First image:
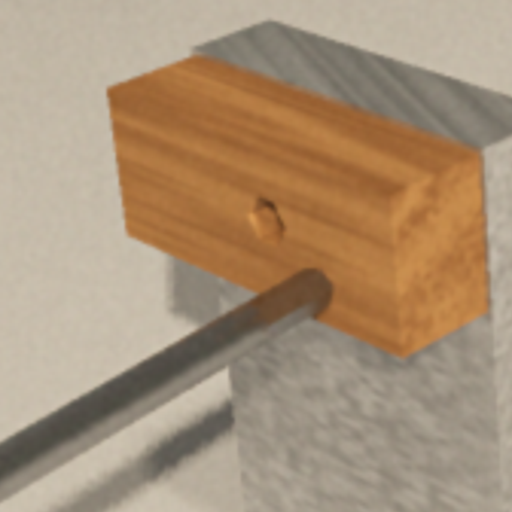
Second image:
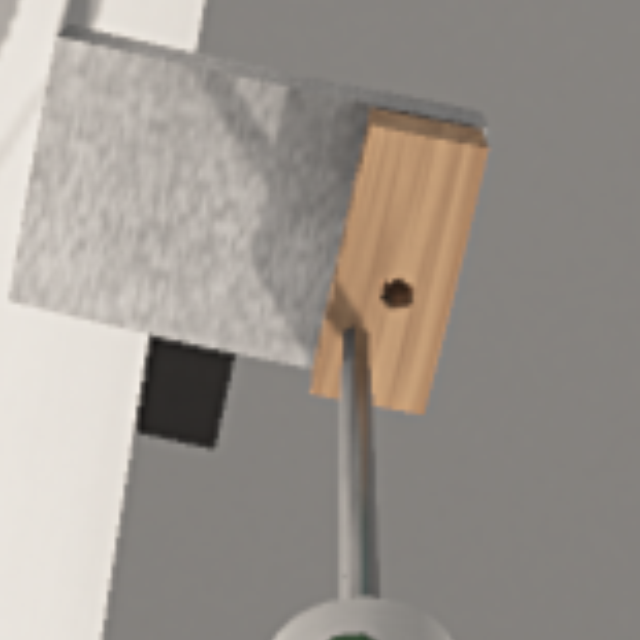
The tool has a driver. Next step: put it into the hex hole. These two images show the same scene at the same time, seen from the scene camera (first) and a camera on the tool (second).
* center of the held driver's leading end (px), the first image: (319, 285)

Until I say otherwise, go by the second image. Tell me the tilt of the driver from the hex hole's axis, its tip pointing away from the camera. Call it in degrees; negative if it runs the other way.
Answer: -10
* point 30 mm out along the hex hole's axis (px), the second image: (402, 369)
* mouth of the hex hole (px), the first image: (266, 221)
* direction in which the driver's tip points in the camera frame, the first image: [0.53, -0.33, 0.78]
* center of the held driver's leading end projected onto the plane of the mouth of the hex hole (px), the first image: (322, 284)
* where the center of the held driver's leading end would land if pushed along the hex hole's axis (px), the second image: (355, 335)
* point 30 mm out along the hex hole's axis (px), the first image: (7, 339)
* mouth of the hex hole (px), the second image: (396, 293)
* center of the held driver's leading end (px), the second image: (355, 336)

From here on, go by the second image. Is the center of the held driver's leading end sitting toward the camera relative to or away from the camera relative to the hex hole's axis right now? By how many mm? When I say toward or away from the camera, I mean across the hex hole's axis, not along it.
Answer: away, 6.3 mm

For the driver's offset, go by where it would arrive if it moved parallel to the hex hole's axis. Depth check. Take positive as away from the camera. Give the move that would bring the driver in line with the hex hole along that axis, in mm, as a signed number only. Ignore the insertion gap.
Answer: -6.3

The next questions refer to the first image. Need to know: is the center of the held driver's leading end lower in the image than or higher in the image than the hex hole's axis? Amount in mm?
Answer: lower, 7.9 mm

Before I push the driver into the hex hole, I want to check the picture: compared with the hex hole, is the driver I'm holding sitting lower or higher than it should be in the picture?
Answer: lower
